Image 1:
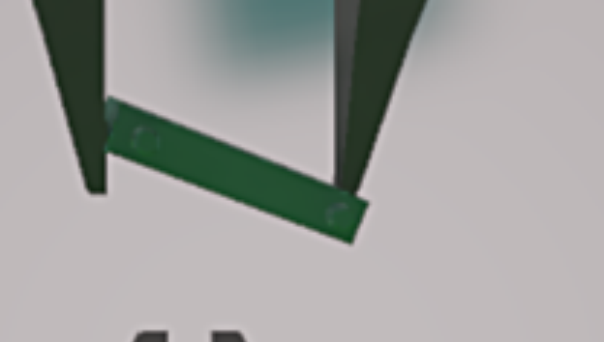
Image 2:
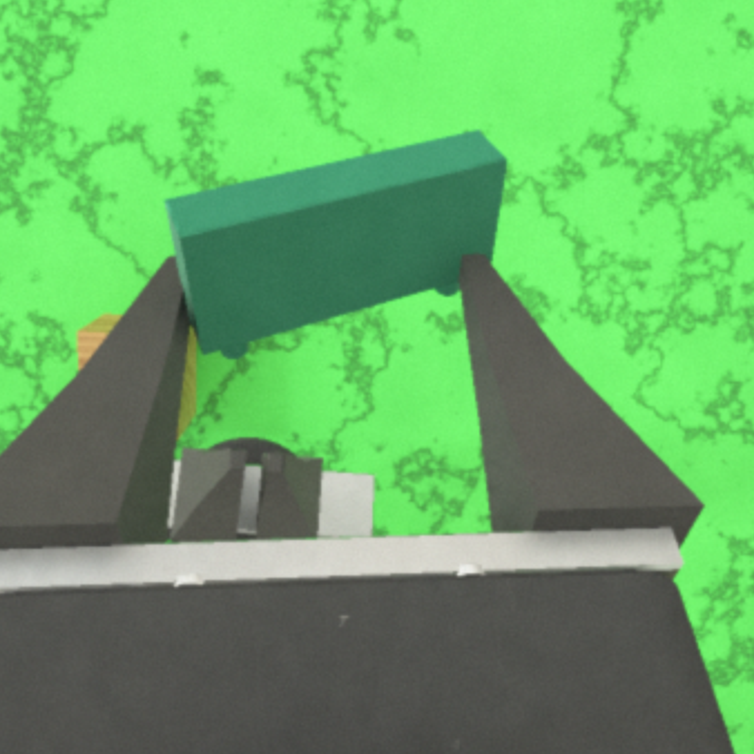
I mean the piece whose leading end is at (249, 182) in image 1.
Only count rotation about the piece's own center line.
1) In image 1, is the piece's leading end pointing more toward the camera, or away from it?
toward
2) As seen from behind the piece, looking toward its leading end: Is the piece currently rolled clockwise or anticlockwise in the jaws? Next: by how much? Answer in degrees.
anticlockwise, 21 degrees
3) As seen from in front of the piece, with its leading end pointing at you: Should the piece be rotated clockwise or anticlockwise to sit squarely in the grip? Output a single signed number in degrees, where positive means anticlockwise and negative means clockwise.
+21
